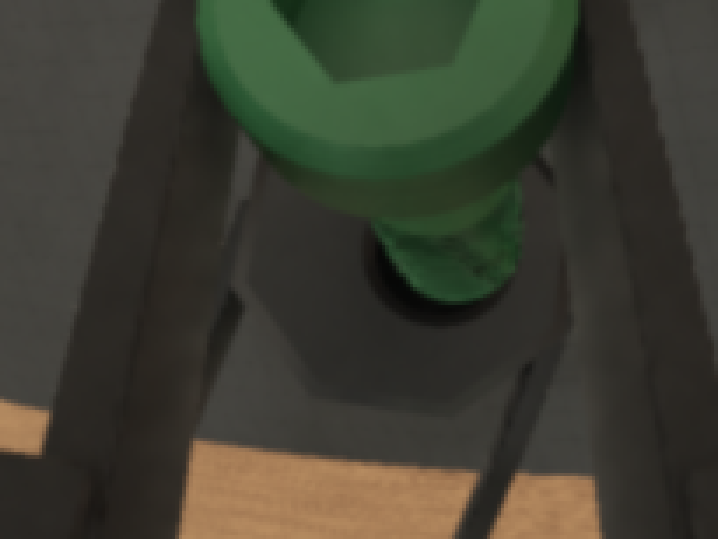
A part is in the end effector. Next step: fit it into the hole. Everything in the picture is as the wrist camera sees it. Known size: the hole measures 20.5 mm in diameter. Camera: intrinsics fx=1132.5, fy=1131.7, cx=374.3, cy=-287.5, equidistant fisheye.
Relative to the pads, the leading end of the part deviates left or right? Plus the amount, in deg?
6° right
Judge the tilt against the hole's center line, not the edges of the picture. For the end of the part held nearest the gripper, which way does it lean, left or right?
left
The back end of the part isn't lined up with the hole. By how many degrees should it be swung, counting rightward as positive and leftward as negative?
+7°
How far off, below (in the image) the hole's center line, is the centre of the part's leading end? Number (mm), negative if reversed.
-1
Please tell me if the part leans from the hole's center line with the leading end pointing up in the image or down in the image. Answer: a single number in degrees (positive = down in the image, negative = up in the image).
6
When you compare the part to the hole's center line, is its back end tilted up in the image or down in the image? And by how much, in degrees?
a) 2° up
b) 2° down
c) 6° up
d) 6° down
c
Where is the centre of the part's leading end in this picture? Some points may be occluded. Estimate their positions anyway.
(457,240)
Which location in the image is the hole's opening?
(440,250)
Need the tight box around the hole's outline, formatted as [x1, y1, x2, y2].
[375, 188, 506, 313]
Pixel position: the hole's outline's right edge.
(506,248)
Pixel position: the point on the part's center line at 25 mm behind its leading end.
(445,199)
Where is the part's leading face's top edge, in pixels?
(456,184)
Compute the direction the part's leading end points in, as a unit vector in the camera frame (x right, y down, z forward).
[0.13, 0.63, 0.76]
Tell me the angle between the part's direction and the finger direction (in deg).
64
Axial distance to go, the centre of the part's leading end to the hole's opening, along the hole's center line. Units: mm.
Can't tell exactly when looking along the axis: about 2 to 21 mm. A look from the side would settle it.
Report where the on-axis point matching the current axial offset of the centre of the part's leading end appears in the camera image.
(442,246)
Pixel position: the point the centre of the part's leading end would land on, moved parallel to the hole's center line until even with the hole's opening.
(455,245)
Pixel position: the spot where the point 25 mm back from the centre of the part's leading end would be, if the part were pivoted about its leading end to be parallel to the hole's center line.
(469,219)
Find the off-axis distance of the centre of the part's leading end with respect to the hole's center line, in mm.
2
